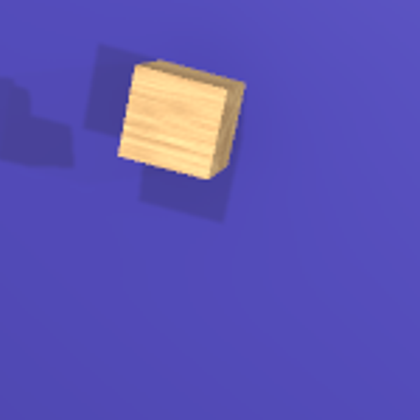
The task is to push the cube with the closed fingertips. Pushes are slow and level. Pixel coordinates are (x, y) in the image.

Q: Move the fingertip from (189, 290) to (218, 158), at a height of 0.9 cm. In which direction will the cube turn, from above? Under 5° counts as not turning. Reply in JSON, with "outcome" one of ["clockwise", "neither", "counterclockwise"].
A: {"outcome": "counterclockwise"}

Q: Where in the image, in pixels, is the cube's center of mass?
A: (183, 118)

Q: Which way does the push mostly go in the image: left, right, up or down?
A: up
